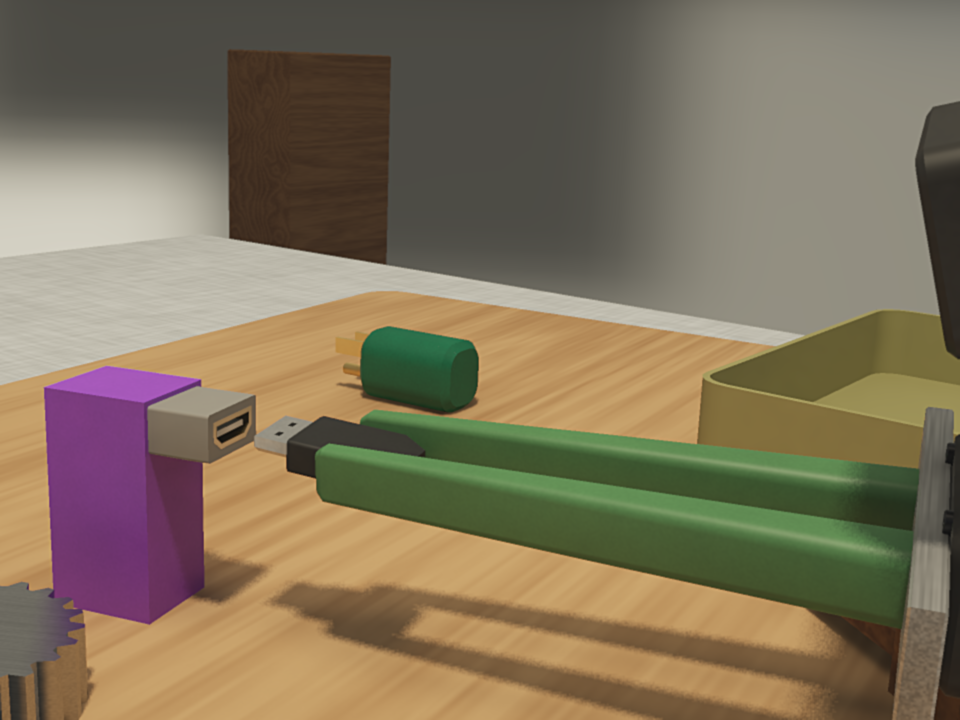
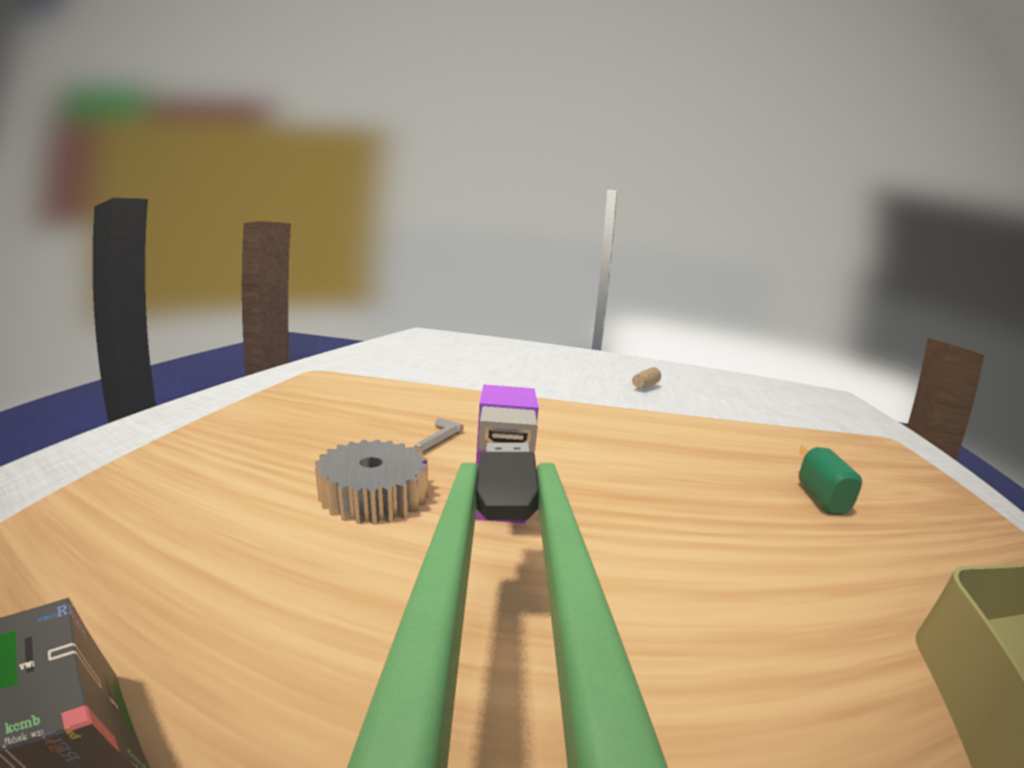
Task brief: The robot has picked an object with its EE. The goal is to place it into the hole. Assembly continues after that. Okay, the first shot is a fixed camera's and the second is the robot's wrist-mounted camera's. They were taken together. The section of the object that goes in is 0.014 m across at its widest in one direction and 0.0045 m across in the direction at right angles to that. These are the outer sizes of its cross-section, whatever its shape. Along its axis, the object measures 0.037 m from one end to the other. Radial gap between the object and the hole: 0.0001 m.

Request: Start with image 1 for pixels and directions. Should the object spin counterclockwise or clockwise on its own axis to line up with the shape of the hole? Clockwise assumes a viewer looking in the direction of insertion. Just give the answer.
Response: Clockwise
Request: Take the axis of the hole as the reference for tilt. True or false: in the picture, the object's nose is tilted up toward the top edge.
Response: True
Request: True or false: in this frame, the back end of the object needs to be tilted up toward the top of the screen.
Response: True
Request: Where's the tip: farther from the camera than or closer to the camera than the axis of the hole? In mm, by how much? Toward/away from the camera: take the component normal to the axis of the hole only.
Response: 0.0 mm
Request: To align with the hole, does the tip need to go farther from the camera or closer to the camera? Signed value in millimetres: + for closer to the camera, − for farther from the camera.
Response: 0.0
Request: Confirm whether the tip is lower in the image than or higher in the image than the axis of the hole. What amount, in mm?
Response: 0.0 mm
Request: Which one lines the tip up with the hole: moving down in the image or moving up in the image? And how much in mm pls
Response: 0.0 mm
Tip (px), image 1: (269, 434)
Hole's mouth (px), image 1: (232, 428)
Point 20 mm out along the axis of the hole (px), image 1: (309, 440)
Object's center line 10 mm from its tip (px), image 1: (307, 443)
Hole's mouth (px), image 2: (507, 437)
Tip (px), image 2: (507, 448)
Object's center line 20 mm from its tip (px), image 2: (507, 479)
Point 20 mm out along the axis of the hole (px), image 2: (507, 461)
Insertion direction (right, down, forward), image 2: [0.00, -0.27, 0.96]
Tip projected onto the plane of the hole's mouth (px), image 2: (507, 437)
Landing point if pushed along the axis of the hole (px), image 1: (232, 428)
